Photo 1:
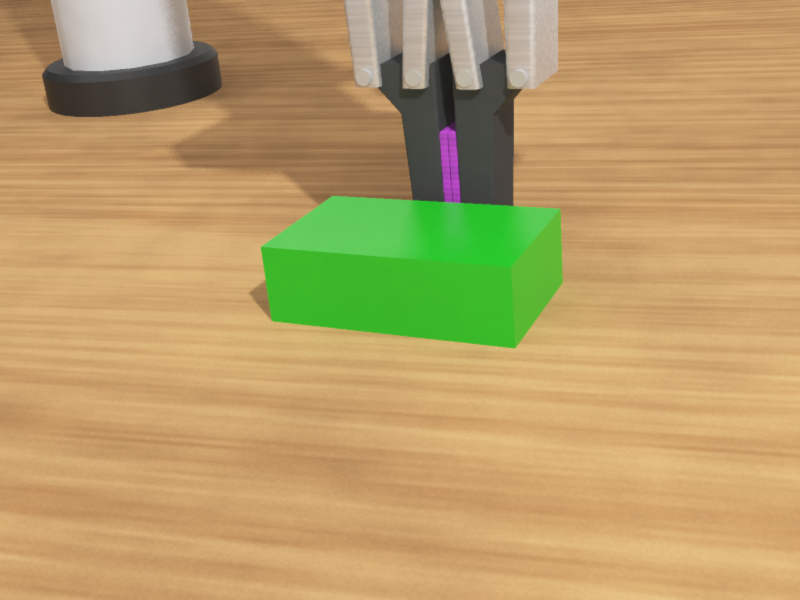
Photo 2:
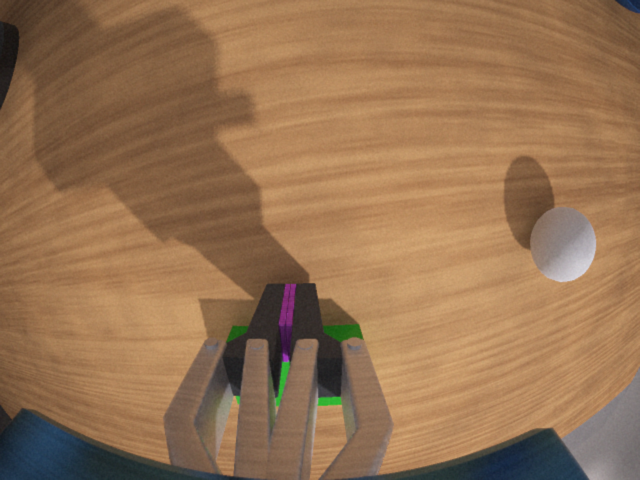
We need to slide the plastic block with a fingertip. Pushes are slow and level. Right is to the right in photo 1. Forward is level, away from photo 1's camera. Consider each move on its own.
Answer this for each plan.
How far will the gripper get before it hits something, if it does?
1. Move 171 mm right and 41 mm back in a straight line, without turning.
About 118 mm
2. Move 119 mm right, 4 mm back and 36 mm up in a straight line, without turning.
All the way
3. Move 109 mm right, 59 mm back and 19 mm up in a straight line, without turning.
All the way
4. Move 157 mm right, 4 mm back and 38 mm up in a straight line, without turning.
All the way
